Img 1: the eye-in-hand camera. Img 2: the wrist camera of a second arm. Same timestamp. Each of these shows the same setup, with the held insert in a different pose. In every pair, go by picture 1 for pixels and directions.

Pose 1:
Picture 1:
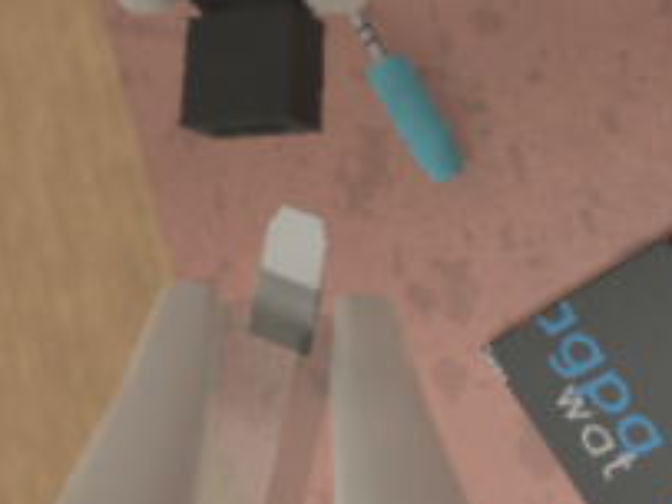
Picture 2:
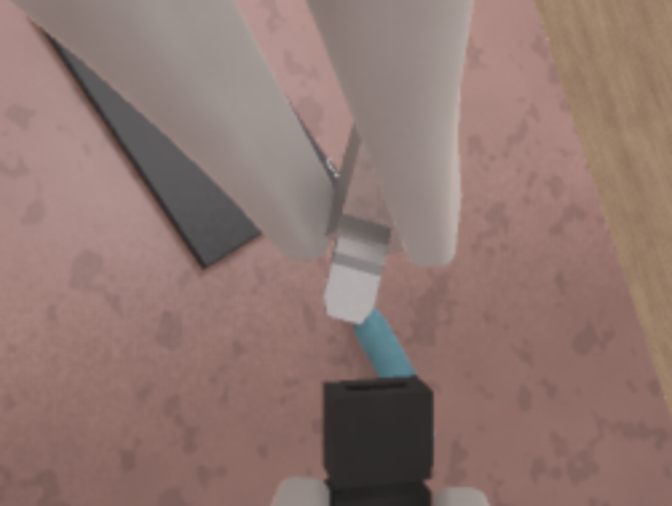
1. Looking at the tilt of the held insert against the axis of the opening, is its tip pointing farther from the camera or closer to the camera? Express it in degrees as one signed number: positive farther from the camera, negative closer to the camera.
-20
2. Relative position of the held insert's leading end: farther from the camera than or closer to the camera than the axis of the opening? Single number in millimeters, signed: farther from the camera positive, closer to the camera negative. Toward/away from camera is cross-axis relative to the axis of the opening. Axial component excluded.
4.3
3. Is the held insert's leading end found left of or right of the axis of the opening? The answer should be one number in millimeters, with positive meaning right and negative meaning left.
5.6
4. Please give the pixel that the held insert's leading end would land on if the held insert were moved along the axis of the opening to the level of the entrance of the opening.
(307, 141)

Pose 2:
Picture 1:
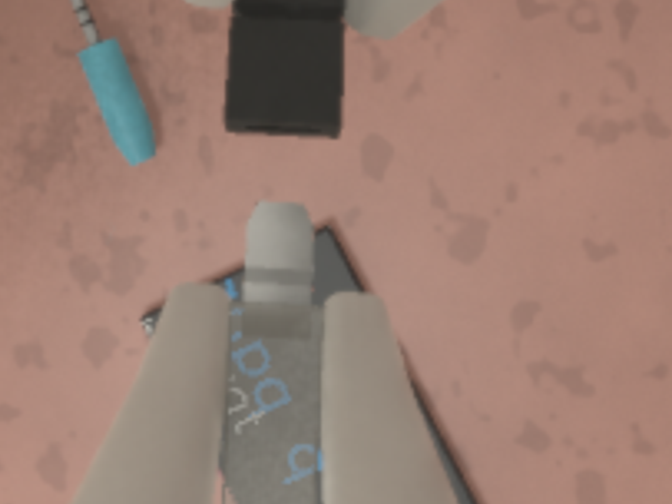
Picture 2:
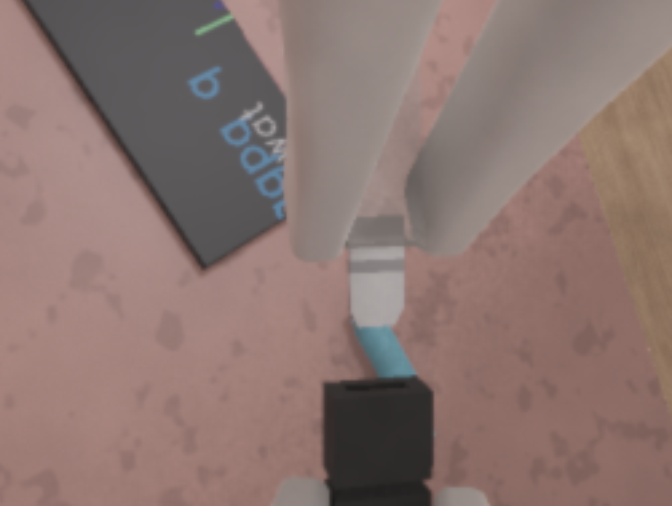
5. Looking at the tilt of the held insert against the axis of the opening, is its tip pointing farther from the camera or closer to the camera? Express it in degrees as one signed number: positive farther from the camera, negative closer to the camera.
0
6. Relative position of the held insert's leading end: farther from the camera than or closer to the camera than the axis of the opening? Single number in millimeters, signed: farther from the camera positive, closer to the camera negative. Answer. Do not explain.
-0.4
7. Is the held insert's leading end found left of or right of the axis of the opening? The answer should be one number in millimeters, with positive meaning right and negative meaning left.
0.2
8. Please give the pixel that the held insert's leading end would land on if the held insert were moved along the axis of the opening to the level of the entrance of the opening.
(284, 128)

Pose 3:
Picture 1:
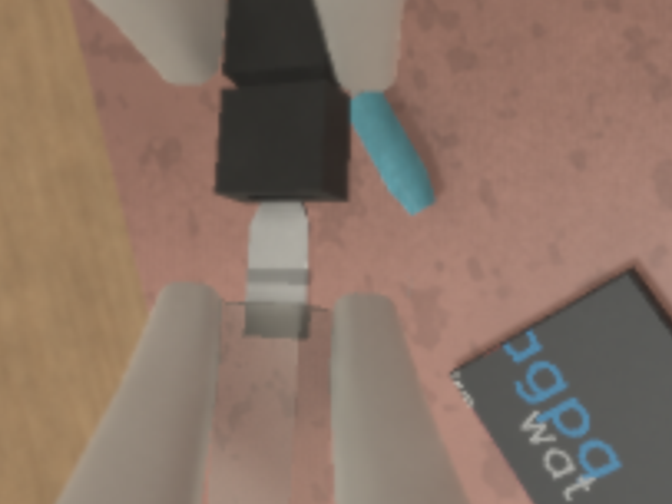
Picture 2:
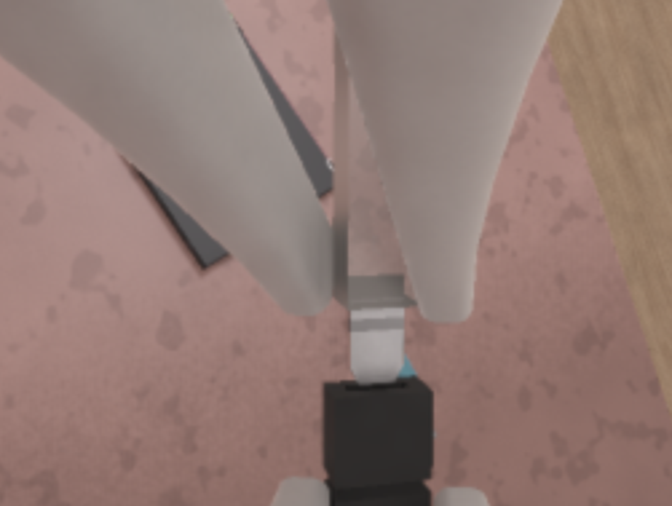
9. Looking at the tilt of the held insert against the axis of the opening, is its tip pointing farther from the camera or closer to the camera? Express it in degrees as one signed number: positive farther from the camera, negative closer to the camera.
0
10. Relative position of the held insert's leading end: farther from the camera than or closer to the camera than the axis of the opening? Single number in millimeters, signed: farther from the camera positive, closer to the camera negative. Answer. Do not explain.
0.0
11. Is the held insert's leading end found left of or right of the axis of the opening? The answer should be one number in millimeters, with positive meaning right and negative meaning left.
0.2
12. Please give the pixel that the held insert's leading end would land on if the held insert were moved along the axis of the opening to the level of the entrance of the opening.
(282, 197)

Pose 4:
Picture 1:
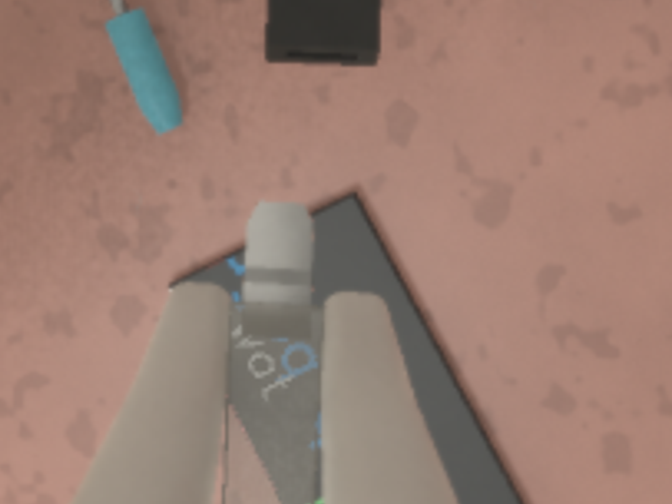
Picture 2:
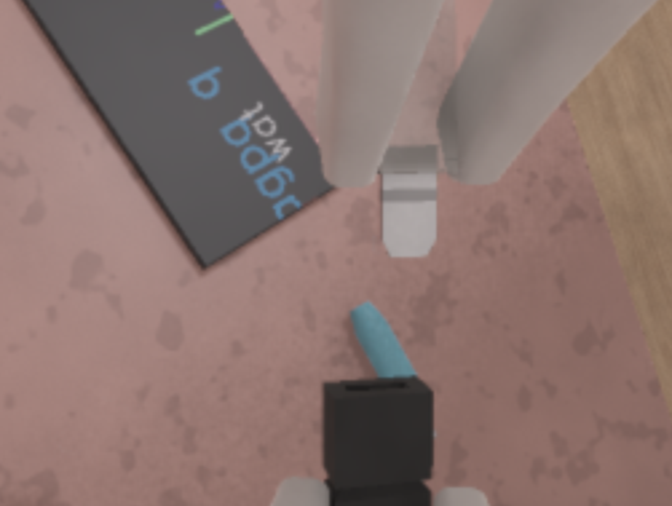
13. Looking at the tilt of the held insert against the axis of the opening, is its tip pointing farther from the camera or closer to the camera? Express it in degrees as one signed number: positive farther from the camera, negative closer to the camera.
0
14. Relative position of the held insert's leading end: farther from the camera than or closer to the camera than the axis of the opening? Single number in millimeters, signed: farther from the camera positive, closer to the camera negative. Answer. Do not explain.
-0.8
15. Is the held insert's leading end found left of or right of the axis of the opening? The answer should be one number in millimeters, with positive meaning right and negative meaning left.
-3.6
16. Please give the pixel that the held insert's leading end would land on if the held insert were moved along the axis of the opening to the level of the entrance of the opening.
(288, 52)

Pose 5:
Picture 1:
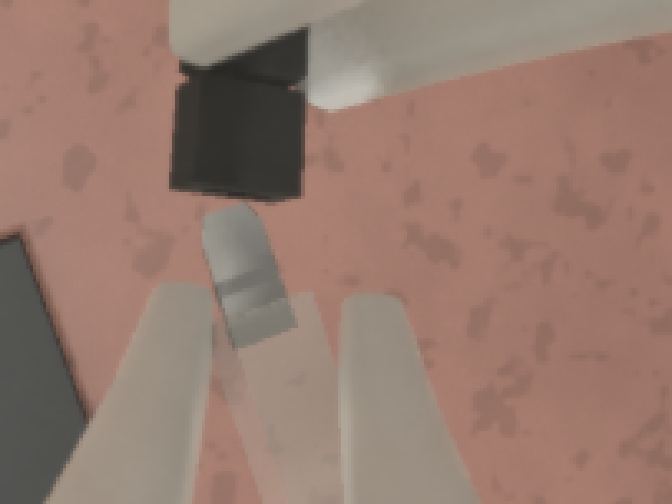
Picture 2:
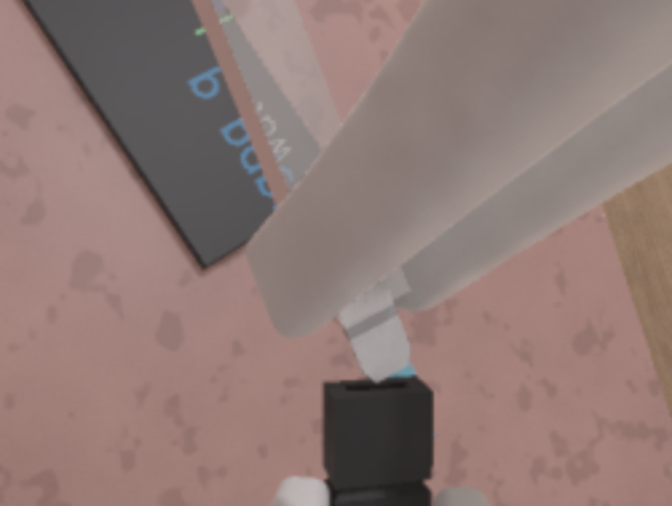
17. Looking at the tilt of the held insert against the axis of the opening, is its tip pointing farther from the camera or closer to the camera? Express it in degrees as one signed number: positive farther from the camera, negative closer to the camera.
-6
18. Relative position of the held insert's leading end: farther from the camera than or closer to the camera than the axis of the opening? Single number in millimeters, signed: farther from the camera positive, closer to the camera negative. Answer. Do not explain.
-1.3
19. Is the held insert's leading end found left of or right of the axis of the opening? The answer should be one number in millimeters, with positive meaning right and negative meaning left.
-1.1
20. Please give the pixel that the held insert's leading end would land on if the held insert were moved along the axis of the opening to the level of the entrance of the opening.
(224, 191)
